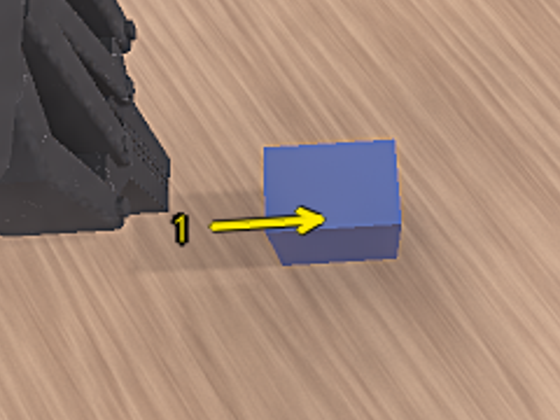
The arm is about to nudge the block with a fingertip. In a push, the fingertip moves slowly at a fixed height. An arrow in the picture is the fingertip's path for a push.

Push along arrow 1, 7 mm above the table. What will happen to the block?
It slides along with almost no turn.
